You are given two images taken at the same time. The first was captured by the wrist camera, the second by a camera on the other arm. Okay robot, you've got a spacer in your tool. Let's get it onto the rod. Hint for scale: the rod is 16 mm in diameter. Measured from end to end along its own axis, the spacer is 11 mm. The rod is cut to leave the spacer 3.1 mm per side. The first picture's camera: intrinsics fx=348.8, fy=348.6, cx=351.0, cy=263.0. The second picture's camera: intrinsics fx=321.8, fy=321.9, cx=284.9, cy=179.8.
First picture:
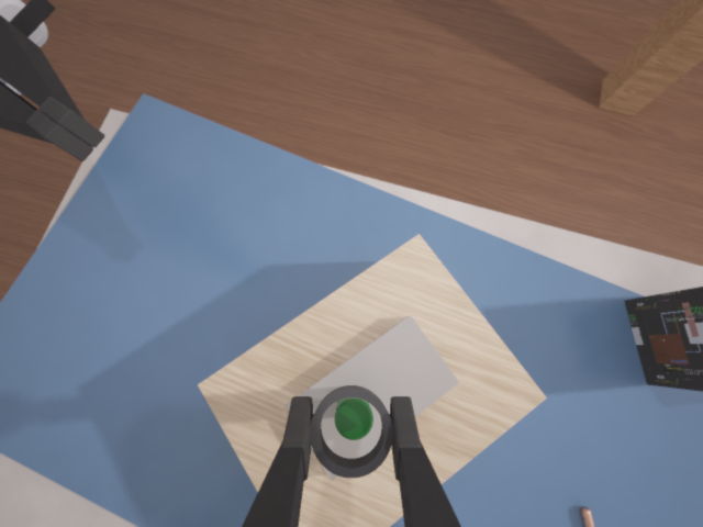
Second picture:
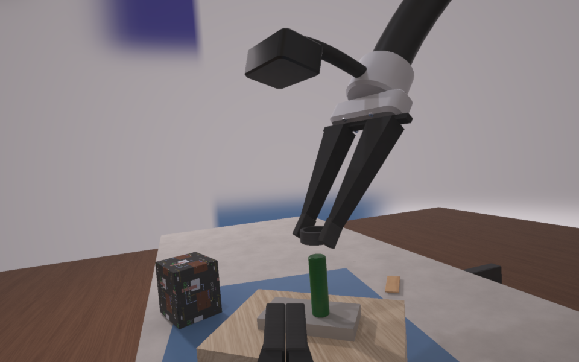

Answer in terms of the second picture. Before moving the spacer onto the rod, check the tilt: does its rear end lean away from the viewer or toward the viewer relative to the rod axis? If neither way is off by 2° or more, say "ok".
ok

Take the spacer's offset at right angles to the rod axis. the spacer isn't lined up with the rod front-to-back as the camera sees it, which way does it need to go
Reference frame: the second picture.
back, away from the camera

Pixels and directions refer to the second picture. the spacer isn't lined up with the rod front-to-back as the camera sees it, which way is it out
forward, toward the camera
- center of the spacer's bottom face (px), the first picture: x=351, y=425
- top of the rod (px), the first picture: x=353, y=419
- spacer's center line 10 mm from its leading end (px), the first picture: x=351, y=431
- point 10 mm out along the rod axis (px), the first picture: x=354, y=424
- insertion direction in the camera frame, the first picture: [-0.01, 0.24, 0.97]
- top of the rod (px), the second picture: x=316, y=256
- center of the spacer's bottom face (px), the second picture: x=316, y=241
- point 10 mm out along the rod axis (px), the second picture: x=316, y=245
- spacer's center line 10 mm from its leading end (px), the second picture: x=315, y=230
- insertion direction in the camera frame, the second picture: [0.07, 1.00, 0.06]
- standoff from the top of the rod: 13.7 mm
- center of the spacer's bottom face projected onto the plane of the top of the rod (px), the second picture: x=317, y=256
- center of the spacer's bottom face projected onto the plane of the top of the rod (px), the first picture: x=351, y=418

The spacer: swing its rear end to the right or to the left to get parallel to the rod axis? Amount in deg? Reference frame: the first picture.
0°
